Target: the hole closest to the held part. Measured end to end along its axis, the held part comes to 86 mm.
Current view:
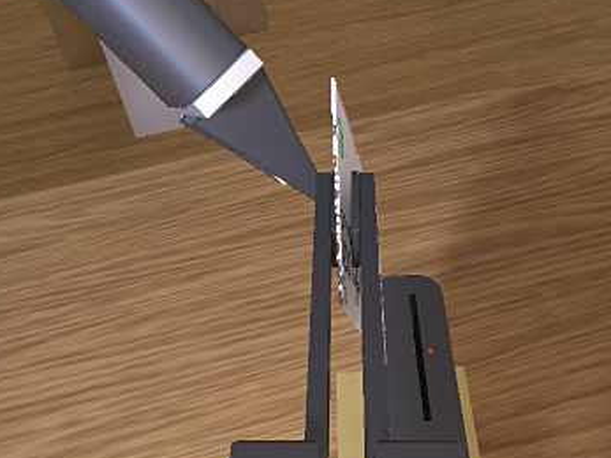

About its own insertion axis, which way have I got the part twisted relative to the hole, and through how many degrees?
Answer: Clockwise, through 2 degrees.
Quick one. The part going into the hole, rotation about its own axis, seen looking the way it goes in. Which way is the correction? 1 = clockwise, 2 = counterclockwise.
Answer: 2
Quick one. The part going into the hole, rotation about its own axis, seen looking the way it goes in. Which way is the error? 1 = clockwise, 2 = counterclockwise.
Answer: 1
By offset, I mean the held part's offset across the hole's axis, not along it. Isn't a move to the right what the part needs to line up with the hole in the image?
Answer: Yes
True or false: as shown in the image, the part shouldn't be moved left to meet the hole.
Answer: True
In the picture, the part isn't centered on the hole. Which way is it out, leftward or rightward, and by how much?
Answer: Leftward, 13.8 mm
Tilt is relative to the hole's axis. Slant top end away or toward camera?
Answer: away
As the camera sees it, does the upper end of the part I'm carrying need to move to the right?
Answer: Yes
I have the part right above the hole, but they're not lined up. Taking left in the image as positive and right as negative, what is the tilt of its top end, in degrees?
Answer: 5°
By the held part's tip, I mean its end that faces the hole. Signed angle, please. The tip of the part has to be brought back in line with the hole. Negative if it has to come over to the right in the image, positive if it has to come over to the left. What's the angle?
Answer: 5°
